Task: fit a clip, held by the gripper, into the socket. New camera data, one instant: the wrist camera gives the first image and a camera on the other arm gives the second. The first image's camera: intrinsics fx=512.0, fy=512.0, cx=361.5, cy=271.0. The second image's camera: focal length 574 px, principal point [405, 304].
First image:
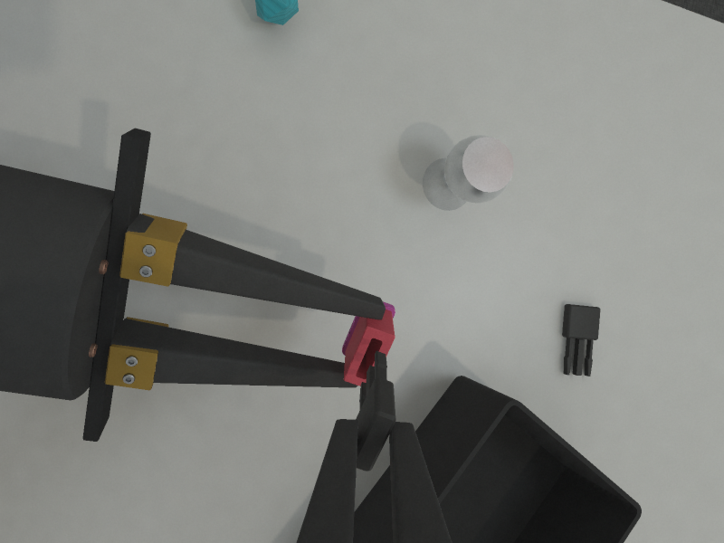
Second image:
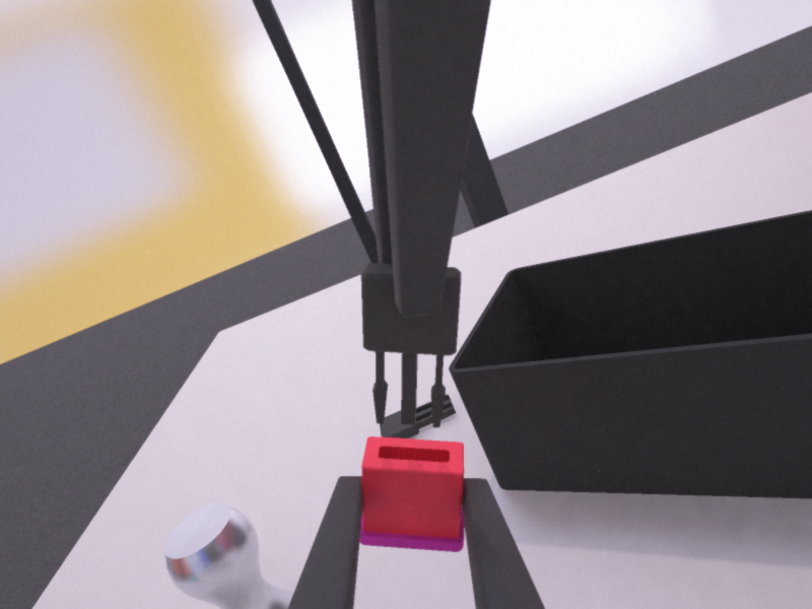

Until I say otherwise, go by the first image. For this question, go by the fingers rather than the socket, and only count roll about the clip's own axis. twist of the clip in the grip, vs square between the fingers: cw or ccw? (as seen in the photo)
cw
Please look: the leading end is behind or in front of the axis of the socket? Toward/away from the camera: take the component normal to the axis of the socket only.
In front
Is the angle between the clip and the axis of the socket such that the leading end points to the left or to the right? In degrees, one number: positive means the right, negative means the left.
1
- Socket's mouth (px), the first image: [368, 359]
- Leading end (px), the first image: [373, 370]
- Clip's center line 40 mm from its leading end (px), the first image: [373, 436]
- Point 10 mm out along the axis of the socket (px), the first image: [369, 372]
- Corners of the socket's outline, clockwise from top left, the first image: [372, 337], [383, 341], [365, 380], [355, 376]
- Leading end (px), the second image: [408, 420]
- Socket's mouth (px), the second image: [413, 454]
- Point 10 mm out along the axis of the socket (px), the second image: [414, 424]
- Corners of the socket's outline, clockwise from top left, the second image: [379, 445], [449, 450], [449, 462], [377, 458]
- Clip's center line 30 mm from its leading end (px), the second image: [410, 321]
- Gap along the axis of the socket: 10.5 mm
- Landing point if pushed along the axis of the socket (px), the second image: [408, 451]
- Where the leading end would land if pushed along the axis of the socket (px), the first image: [372, 356]
